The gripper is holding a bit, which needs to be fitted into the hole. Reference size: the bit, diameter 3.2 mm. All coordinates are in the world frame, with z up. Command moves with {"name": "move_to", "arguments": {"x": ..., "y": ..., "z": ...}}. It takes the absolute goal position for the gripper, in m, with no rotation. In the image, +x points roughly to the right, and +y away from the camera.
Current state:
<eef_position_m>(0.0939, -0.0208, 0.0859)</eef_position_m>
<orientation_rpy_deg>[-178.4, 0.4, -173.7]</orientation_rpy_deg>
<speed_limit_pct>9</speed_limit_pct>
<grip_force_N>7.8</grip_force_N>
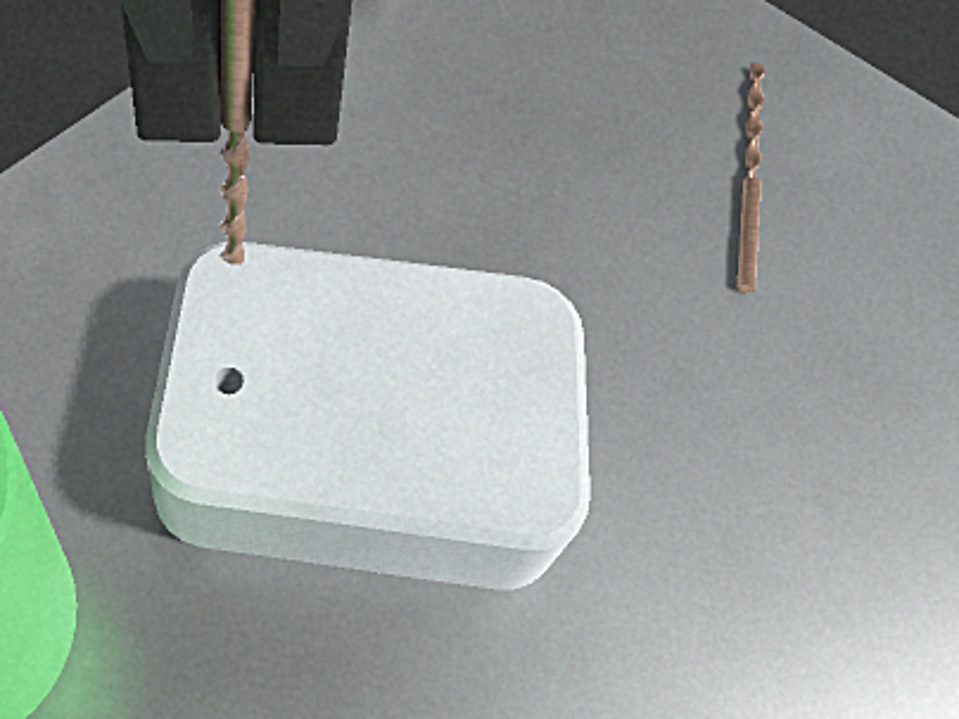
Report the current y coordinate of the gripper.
-0.0208
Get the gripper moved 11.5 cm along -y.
{"name": "move_to", "arguments": {"x": 0.0939, "y": -0.1358, "z": 0.0859}}
